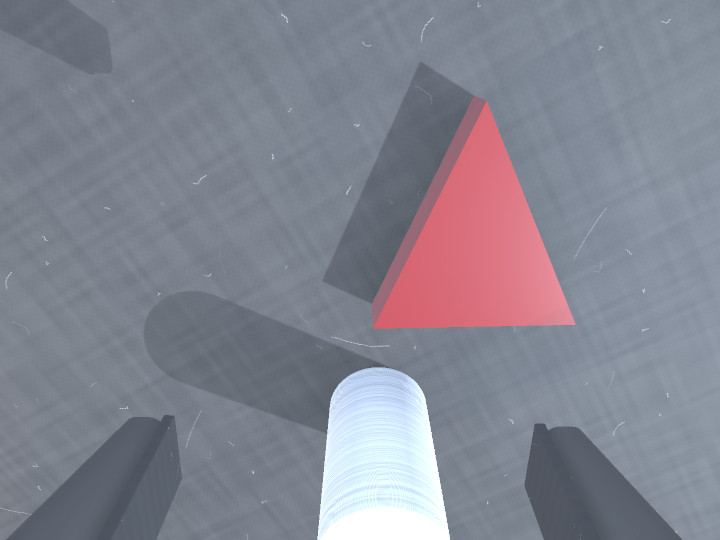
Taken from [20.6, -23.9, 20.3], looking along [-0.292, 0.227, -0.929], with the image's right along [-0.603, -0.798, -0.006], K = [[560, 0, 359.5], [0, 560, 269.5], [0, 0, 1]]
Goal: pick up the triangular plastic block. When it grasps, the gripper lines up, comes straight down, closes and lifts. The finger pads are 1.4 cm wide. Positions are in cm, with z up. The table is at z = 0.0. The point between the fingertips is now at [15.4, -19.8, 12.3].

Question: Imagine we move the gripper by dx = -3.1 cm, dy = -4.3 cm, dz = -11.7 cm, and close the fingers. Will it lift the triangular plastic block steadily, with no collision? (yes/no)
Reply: no

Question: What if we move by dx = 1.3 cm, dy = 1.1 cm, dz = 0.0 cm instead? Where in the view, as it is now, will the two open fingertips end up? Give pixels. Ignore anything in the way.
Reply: [81, 429] and [435, 437]

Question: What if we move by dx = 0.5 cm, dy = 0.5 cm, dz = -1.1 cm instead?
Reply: [159, 405] and [478, 412]

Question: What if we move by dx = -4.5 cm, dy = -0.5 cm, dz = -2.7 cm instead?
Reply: [358, 485] and [611, 491]

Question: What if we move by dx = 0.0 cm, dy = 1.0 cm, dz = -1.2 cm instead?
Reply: [161, 431] and [469, 438]
